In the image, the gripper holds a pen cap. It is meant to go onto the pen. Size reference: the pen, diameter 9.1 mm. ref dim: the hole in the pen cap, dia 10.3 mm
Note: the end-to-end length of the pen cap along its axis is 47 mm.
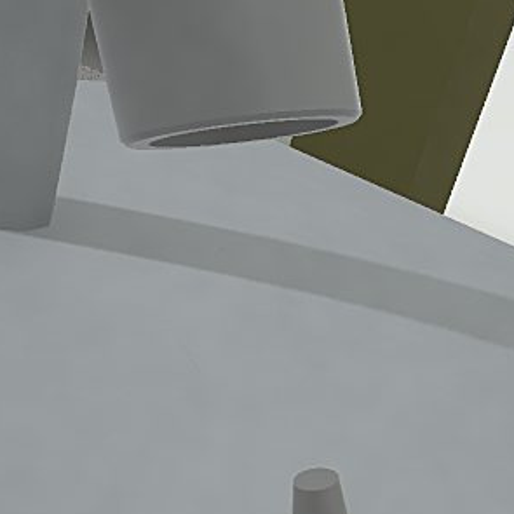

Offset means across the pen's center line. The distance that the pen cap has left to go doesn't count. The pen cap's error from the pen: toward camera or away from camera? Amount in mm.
Away from camera, 4.4 mm.
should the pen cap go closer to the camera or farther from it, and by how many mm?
closer to the camera, 4.4 mm
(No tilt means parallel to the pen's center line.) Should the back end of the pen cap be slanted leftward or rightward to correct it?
It should be slanted rightward.
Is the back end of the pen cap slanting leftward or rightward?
It slants leftward.
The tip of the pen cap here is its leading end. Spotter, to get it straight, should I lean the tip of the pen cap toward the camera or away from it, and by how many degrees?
Away from the camera, 12°
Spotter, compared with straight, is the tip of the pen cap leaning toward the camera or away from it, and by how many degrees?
Toward the camera, 12°
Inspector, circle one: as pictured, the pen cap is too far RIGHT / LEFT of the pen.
Left
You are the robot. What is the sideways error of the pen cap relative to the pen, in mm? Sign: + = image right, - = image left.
-1.9 mm
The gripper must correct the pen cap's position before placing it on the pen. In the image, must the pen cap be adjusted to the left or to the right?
To the right
